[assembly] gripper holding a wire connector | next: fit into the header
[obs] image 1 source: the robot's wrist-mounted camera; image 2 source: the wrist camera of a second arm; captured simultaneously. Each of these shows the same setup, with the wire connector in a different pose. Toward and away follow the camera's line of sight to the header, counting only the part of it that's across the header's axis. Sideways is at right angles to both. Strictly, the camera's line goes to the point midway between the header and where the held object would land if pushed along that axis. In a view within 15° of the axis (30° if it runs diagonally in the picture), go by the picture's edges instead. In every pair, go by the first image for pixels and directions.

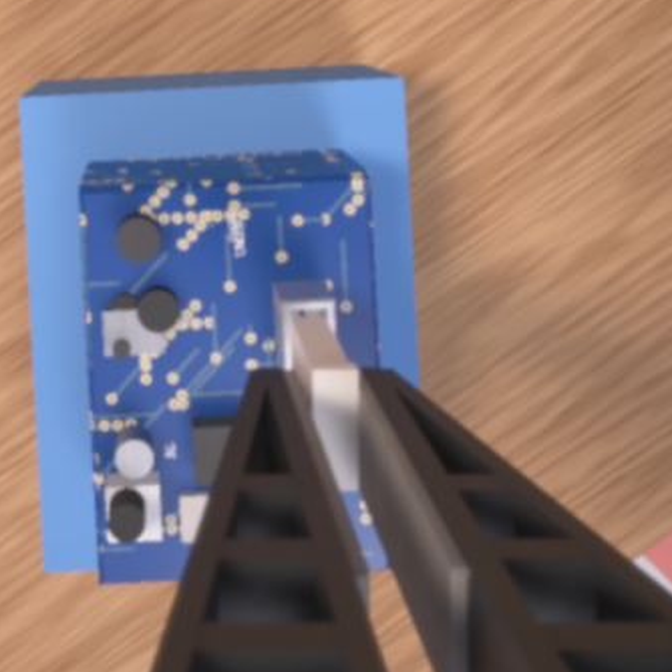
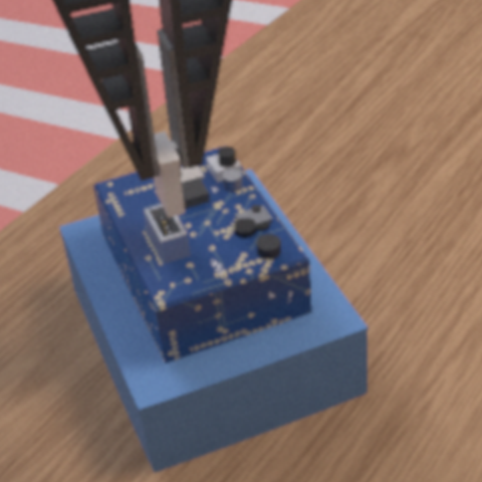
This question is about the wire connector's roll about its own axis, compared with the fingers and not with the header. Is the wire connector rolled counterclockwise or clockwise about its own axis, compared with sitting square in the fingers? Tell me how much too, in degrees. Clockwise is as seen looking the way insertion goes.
0 degrees
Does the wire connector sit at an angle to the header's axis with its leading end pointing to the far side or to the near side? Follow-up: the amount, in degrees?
0 degrees
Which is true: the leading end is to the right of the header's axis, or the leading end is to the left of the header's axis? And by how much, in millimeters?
0.9 mm left
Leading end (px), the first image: (307, 360)
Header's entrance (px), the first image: (310, 354)

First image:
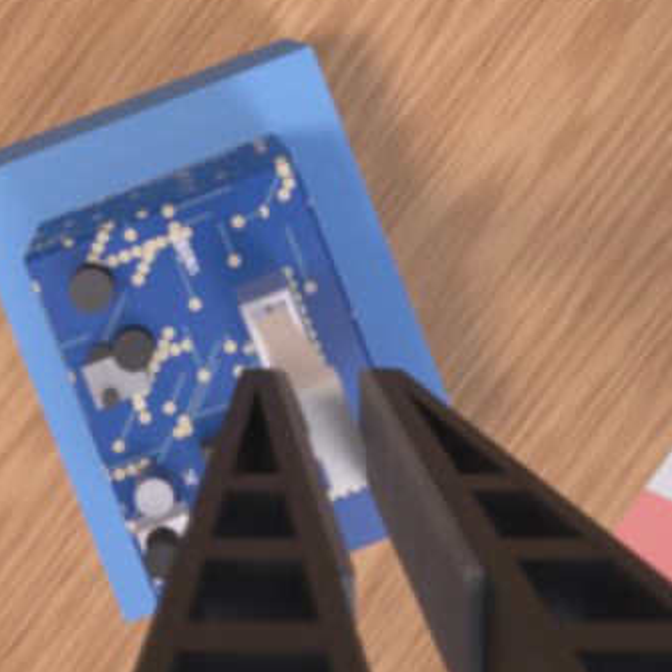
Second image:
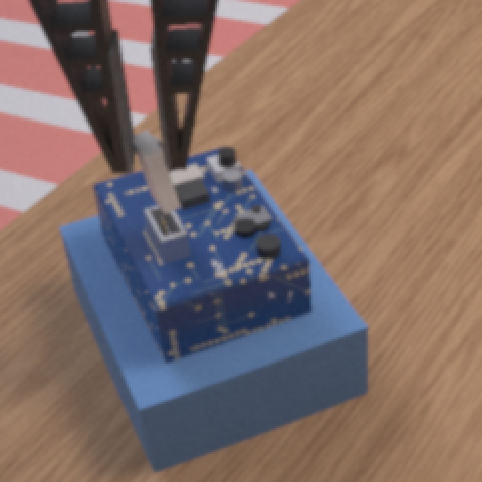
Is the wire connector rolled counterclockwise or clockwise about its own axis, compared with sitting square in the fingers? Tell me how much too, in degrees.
21 degrees counterclockwise
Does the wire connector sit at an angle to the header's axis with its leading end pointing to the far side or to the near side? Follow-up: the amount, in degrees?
9 degrees to the near side
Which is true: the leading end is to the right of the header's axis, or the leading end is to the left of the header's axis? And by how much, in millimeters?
0.4 mm left
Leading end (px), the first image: (282, 352)
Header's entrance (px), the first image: (283, 346)

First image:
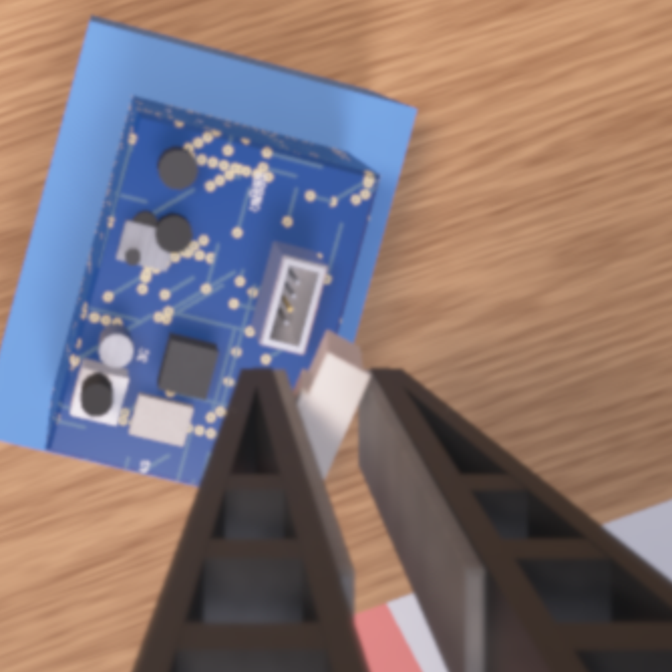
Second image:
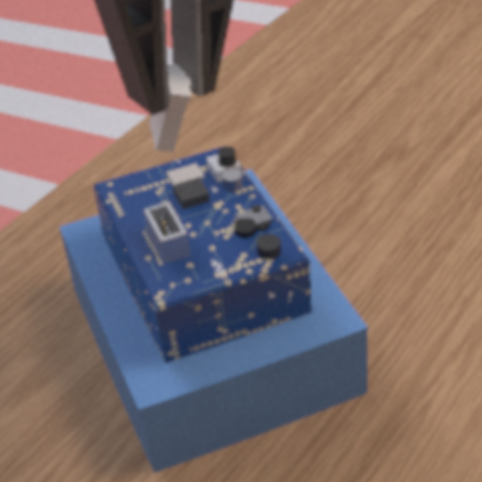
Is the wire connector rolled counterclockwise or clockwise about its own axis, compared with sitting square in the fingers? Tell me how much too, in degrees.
26 degrees clockwise
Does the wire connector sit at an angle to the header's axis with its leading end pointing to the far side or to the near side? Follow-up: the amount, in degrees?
18 degrees to the far side
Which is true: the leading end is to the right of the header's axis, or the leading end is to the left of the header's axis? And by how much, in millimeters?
1.7 mm left
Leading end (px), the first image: (324, 380)
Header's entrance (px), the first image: (294, 306)
